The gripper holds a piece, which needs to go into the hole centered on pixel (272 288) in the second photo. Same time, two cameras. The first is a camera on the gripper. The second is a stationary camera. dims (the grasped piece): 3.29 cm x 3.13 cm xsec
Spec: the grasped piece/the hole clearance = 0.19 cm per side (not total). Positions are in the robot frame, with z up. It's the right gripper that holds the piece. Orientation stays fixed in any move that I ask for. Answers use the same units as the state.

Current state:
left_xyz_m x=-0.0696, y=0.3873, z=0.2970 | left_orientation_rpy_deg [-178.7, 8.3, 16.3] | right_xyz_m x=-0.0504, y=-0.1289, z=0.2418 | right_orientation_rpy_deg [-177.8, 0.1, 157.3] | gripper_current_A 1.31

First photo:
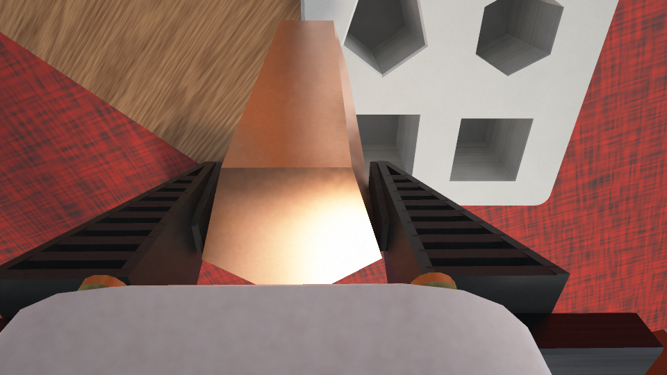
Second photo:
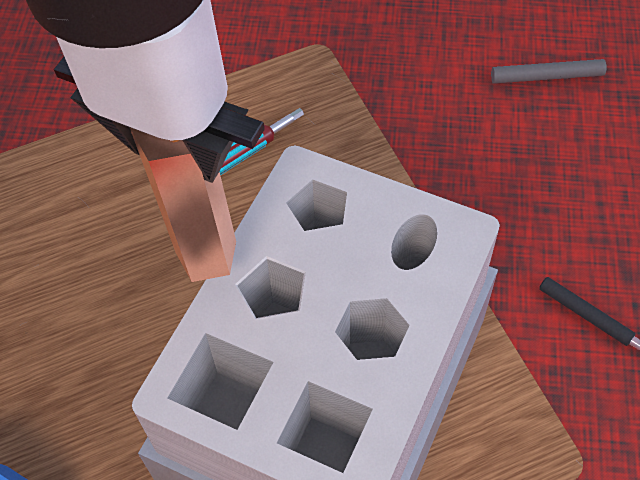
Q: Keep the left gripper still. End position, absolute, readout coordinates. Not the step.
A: x=-0.0696, y=0.3873, z=0.2970

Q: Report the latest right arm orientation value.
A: [-177.8, 0.1, 157.3]

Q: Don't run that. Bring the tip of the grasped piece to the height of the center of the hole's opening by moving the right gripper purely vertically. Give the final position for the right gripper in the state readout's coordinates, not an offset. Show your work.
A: Now at x=-0.0504, y=-0.1289, z=0.2418
Move by x=0.0000, y=0.0000, z=-0.0207
x: -0.0504 + 0.0000 = -0.0504
y: -0.1289 + 0.0000 = -0.1289
z: 0.2418 - 0.0207 = 0.2211
Answer: x=-0.0504, y=-0.1289, z=0.2211
